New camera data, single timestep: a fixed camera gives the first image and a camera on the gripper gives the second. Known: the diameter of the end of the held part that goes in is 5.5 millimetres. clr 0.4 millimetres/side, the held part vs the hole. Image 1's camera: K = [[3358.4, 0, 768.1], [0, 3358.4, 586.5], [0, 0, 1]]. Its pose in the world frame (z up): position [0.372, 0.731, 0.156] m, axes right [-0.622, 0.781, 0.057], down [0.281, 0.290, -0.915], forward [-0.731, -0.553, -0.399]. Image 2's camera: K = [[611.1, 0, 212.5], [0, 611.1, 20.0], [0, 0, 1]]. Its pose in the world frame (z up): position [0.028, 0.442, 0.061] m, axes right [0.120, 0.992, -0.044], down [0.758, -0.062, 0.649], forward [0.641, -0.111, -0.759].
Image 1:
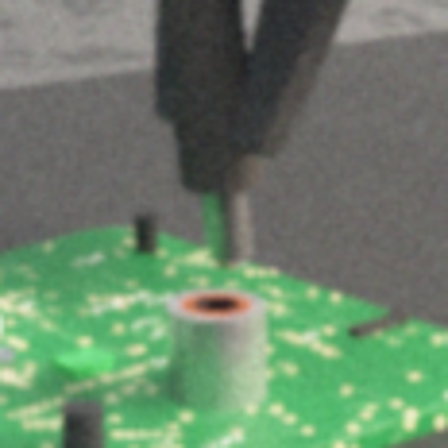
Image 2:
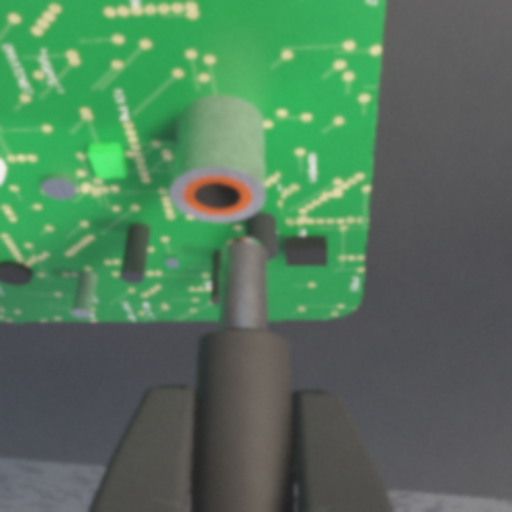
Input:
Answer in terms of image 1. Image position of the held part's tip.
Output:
[231, 262]
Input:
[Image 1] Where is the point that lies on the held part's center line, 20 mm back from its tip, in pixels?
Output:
[213, 111]
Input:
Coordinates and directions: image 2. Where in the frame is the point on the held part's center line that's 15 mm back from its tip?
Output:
[243, 384]
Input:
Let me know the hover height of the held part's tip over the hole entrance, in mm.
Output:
6.5
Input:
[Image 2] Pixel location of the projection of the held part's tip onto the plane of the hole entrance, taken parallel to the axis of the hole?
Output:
[244, 197]
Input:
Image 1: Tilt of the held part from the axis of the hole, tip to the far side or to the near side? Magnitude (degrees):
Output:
5° to the far side
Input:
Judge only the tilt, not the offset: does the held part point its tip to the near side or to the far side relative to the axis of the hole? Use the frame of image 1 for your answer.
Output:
far side
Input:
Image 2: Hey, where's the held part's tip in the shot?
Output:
[244, 244]
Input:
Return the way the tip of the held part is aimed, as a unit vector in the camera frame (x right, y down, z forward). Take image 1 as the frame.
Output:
[0.03, 0.87, 0.48]
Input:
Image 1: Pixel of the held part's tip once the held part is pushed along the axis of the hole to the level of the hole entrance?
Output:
[232, 312]
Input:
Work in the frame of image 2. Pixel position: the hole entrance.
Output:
[217, 196]
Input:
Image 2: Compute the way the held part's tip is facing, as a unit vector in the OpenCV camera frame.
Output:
[0.04, -0.74, 0.67]
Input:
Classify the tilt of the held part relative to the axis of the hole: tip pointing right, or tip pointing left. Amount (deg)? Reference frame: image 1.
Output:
6° right
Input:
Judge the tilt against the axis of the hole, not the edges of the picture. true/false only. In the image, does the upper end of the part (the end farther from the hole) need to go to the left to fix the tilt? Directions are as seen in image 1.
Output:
false
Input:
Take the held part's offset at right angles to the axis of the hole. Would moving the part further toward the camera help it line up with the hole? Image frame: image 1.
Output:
No
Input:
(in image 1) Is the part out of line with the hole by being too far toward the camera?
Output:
Yes
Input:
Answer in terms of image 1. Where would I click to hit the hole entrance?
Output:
[216, 304]
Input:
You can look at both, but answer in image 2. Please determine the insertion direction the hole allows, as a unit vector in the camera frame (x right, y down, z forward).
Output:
[0.04, -0.65, 0.76]
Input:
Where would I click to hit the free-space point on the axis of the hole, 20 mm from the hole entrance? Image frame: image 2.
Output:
[210, 361]
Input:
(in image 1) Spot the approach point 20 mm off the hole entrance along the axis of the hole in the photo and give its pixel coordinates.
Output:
[214, 151]
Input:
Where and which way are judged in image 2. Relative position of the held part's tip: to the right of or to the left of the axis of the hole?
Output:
right
